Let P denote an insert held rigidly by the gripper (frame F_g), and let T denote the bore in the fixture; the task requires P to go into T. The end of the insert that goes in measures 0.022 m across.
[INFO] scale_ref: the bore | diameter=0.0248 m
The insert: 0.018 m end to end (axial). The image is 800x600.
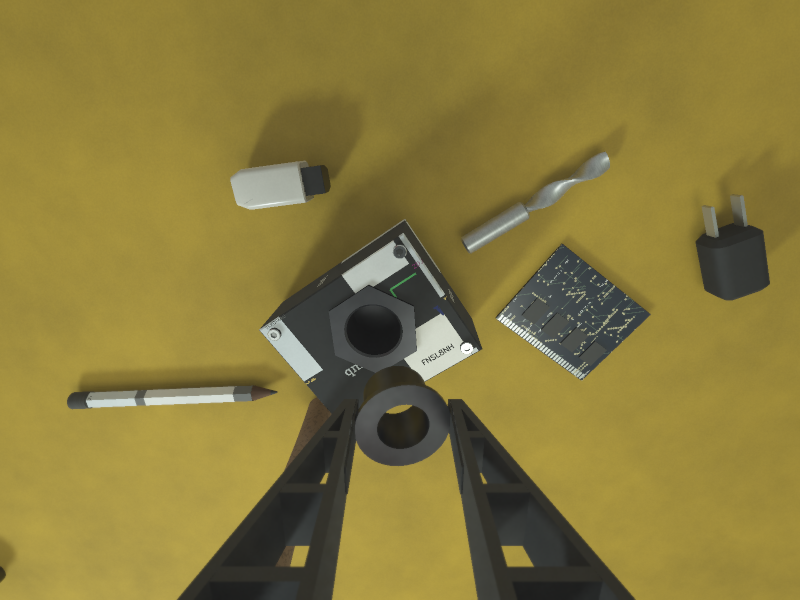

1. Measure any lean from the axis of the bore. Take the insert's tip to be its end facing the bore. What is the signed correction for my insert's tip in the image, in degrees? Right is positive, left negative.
10°
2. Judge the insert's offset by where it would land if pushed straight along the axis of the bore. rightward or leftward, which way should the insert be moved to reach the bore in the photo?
leftward
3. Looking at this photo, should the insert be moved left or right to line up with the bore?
It should be moved left.
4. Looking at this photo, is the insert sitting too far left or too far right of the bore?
It's sitting too far right.
